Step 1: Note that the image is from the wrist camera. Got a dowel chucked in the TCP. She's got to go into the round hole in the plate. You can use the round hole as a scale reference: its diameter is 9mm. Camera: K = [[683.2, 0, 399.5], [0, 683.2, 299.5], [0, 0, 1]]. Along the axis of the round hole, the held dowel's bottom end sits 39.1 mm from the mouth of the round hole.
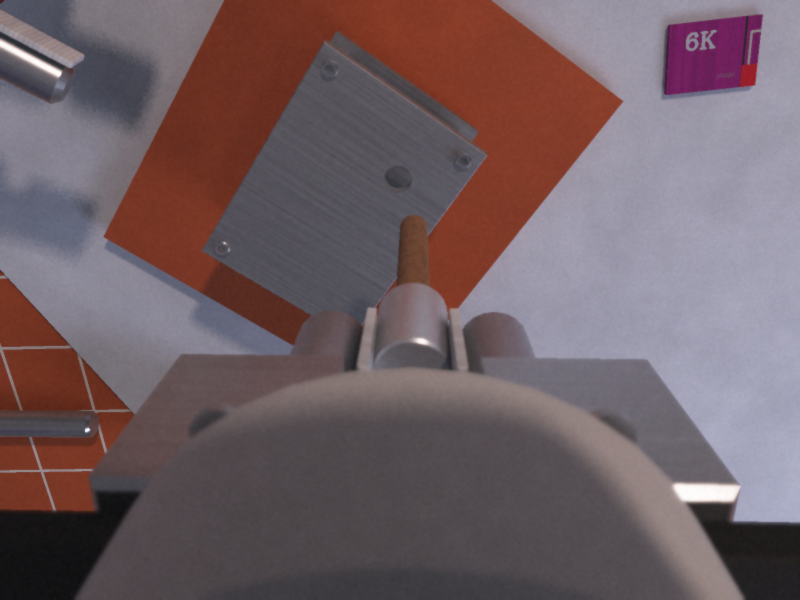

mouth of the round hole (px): (398, 179)
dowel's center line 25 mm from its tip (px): (413, 262)
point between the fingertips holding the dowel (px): (412, 338)
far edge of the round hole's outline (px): (397, 192)
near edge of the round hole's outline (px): (398, 165)
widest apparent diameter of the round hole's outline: 28 px
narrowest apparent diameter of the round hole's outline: 27 px
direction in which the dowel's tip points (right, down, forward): [0.02, -0.44, 0.90]
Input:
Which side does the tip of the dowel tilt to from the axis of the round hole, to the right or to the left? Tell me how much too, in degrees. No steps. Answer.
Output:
0°
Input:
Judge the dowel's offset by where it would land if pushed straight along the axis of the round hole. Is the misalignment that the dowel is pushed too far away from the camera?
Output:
Yes
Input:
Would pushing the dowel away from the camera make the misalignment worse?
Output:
Yes
